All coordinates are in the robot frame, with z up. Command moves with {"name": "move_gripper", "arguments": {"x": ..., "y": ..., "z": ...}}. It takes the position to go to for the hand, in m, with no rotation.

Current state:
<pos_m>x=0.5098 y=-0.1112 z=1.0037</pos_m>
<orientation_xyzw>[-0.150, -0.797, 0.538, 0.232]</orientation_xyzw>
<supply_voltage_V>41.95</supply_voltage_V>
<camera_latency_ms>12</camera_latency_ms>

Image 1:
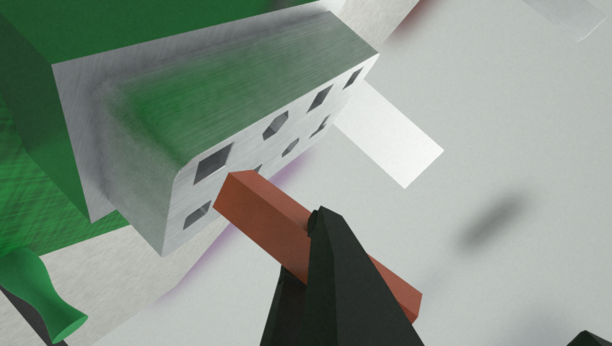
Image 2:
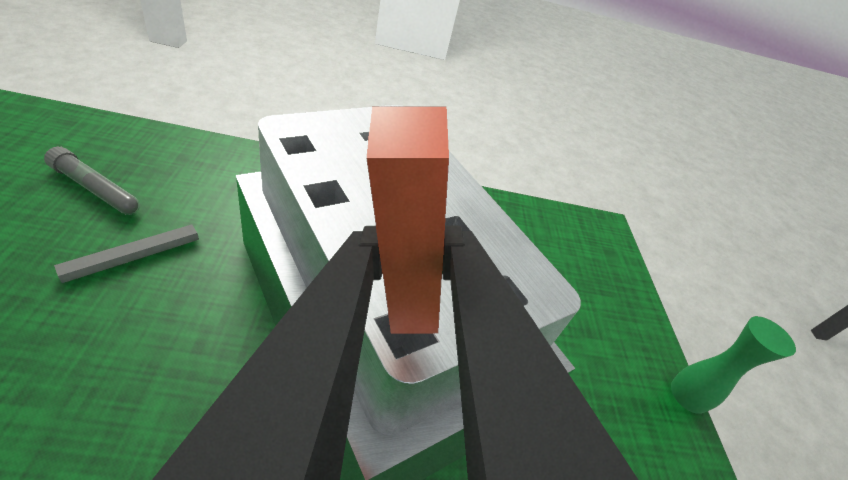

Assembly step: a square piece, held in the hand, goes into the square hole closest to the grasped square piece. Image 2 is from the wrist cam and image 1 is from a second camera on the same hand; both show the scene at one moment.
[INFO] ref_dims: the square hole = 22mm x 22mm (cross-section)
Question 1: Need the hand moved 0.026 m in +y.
{"name": "move_gripper", "arguments": {"x": 0.5098, "y": -0.0852, "z": 1.0037}}
